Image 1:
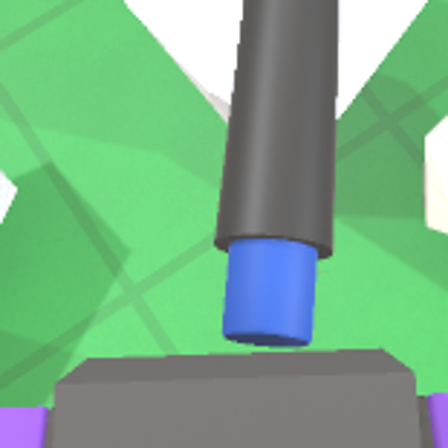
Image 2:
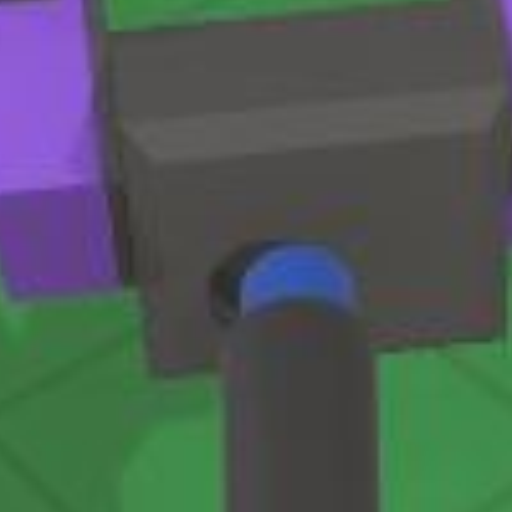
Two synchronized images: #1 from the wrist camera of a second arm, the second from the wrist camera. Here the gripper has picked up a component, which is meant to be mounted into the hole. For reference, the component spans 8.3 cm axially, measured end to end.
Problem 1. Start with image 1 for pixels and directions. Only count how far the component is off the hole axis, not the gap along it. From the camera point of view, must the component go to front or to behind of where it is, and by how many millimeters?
To behind, 1.9 mm
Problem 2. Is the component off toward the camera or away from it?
toward
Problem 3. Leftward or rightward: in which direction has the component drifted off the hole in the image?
Leftward
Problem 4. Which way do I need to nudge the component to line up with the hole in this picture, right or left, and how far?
Right, 2.1 mm
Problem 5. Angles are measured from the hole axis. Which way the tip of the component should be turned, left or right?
It should be turned to the right.
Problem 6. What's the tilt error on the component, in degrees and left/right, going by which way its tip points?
6° left
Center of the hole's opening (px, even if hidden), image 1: (289, 371)
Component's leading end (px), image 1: (266, 340)
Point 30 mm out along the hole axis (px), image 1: (276, 71)
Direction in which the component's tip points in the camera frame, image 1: [-0.08, 0.93, -0.36]
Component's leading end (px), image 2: (297, 288)
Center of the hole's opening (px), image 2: (268, 290)
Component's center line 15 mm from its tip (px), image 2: (300, 414)
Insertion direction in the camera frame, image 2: [-0.14, -0.63, 0.76]
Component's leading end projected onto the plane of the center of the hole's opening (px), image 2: (293, 268)
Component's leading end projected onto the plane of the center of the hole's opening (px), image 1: (267, 369)
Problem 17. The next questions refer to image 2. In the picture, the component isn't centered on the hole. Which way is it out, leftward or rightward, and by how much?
Rightward, 2.3 mm
